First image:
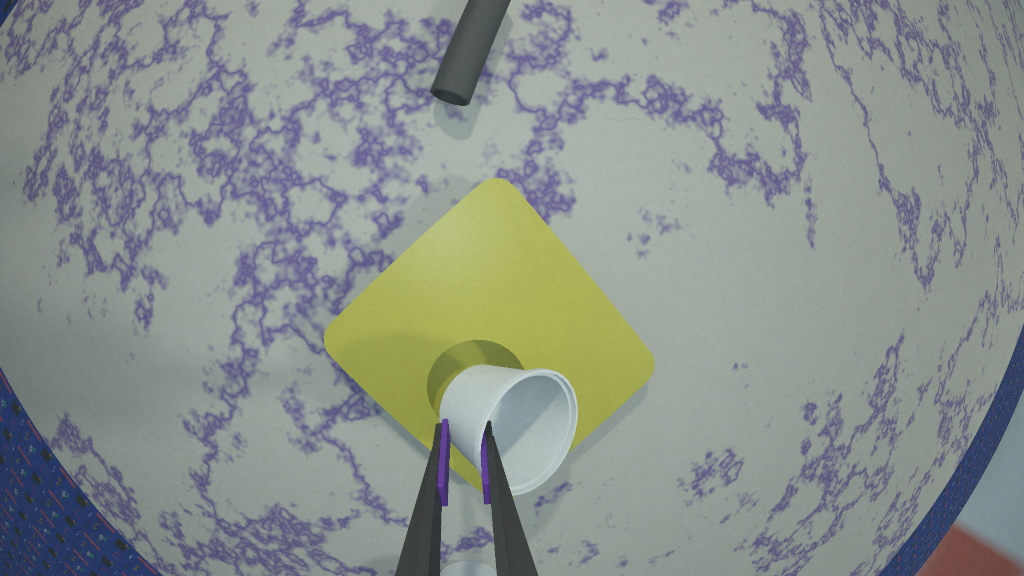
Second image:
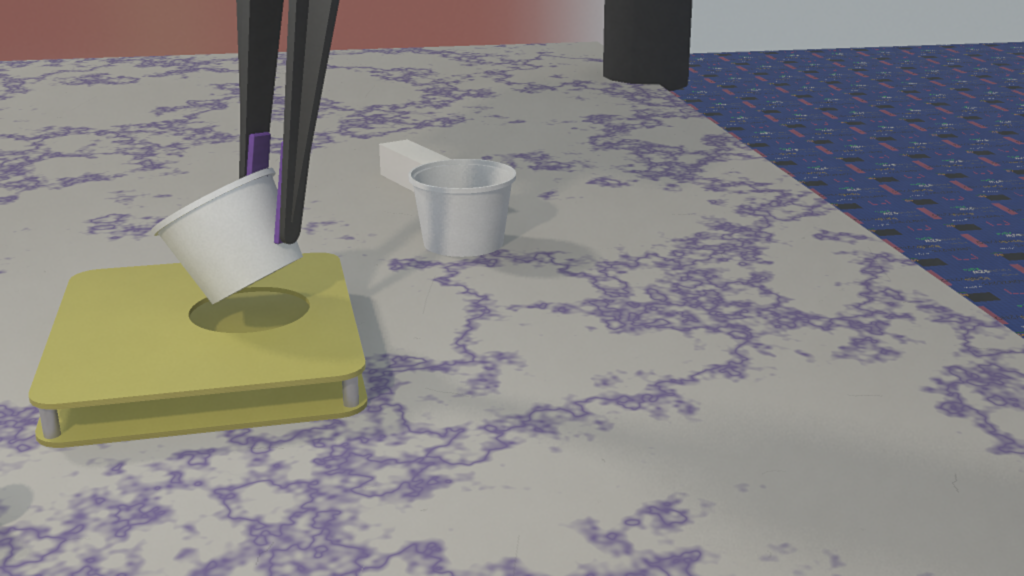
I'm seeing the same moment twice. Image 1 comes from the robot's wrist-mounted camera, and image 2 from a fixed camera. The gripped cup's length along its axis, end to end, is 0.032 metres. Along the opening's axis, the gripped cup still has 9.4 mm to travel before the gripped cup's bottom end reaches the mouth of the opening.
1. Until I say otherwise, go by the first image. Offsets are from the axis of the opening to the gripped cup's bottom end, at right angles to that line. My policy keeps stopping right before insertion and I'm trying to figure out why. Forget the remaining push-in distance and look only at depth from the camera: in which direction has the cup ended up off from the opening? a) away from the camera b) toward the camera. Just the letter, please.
a
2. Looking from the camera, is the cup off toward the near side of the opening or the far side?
Far side
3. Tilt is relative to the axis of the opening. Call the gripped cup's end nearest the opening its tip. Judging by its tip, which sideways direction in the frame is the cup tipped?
Left
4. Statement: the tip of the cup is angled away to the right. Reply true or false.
false
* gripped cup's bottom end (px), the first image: (477, 407)
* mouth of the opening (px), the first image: (477, 388)
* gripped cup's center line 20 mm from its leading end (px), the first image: (509, 423)
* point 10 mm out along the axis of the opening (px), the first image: (479, 397)
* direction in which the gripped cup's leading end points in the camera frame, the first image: [-0.66, -0.09, 0.75]
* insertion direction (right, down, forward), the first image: [-0.17, -0.14, 0.98]
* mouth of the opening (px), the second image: (249, 308)
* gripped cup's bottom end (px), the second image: (258, 280)
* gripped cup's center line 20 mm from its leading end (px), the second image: (230, 230)
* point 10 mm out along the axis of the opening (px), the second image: (247, 282)
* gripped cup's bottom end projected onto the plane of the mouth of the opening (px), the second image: (260, 305)
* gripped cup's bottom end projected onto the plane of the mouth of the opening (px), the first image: (475, 398)
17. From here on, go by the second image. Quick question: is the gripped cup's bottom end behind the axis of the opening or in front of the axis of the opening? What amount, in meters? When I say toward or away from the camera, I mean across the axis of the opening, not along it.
behind, 0.003 m
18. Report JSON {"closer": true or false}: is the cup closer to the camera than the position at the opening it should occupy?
{"closer": false}
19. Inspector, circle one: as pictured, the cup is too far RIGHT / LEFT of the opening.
Right
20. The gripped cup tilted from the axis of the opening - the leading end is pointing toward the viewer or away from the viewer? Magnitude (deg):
toward, 22°
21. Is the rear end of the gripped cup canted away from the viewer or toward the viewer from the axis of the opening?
away
